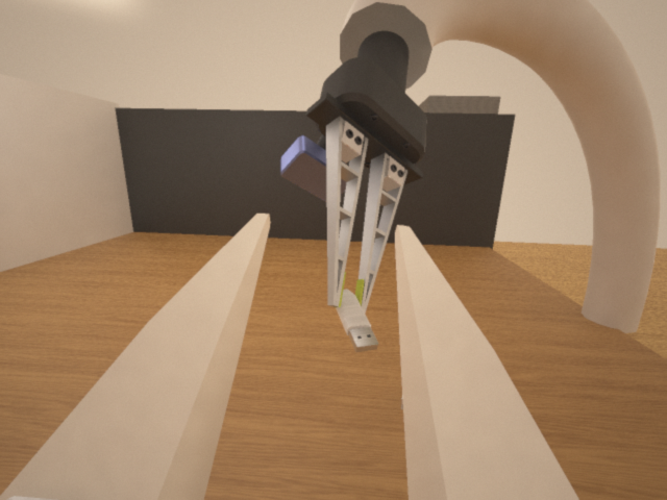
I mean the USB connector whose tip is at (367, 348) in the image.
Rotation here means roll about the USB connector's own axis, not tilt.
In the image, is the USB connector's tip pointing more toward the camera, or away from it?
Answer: Toward
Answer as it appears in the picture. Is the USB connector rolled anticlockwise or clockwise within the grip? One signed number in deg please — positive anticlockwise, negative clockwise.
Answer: +31
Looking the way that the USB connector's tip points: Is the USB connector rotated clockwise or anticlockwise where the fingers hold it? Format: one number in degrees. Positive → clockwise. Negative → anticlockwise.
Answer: +31
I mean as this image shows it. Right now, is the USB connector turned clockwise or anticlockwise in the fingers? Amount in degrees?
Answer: Anticlockwise, 31 degrees
